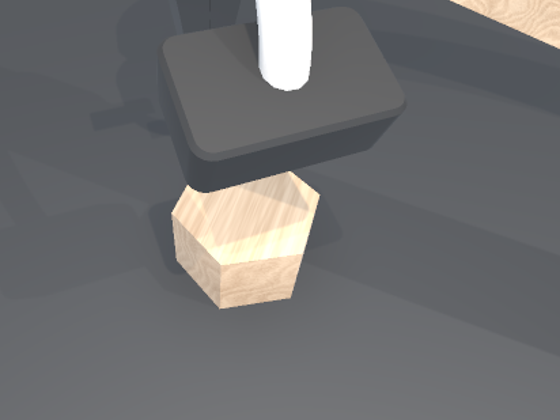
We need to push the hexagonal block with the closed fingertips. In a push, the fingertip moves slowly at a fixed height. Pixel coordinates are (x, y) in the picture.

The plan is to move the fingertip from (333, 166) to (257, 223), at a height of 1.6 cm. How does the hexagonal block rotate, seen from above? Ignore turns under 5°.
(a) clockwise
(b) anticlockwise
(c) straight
c
